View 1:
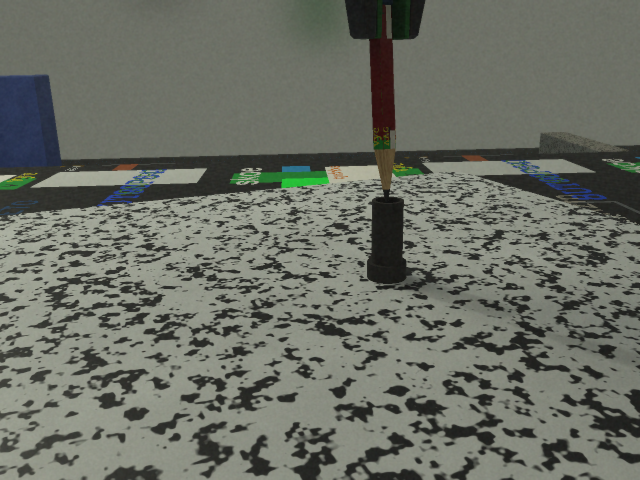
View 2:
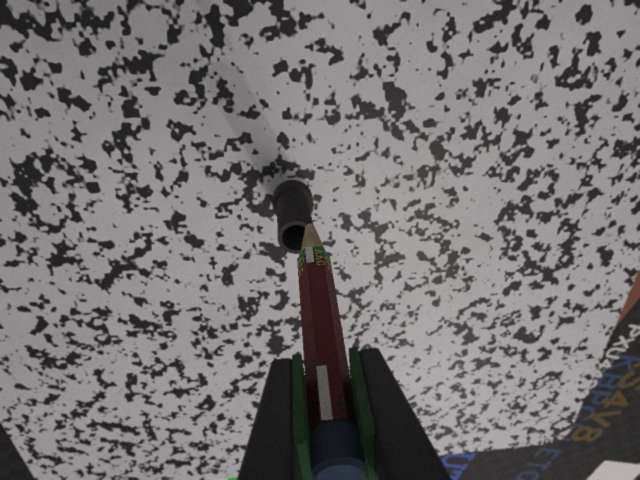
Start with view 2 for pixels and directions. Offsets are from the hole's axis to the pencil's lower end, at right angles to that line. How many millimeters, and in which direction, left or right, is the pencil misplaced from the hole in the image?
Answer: 6 mm, right

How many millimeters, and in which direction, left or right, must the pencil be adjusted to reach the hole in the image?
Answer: 6 mm, left

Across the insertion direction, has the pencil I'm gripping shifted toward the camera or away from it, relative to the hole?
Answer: It has shifted toward the camera.

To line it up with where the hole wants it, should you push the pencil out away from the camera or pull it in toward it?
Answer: Push out

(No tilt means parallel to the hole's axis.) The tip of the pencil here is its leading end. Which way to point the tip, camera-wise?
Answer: Away from the camera.
